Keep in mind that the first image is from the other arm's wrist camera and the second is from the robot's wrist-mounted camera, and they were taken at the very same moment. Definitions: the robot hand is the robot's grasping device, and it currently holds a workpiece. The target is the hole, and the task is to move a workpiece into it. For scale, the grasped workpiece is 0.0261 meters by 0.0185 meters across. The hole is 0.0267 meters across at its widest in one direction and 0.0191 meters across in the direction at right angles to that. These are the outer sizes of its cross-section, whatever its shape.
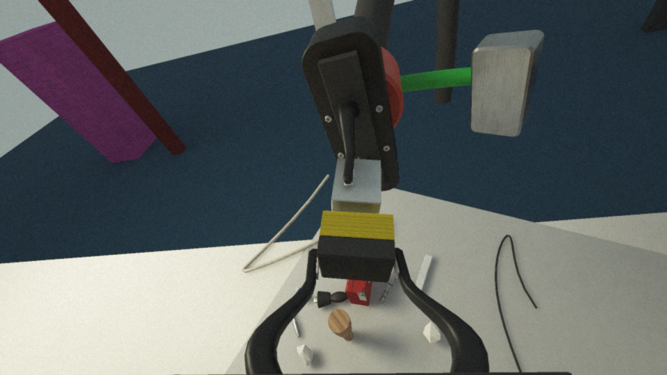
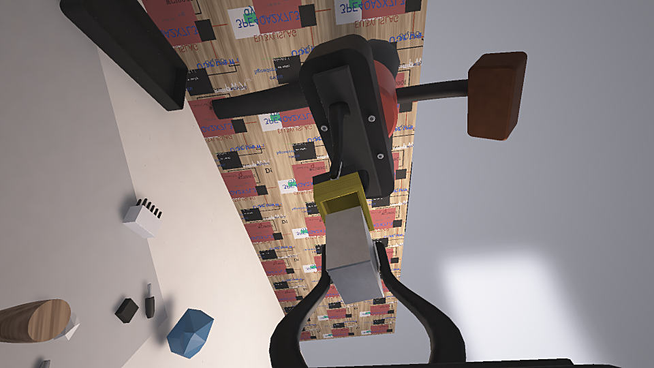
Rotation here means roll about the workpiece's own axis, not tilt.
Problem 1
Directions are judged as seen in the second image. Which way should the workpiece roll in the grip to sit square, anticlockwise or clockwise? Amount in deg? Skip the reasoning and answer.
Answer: clockwise, 16°

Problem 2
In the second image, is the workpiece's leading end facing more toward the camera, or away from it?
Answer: away

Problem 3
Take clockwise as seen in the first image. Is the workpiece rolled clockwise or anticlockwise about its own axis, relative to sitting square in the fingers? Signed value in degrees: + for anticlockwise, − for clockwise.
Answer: -16
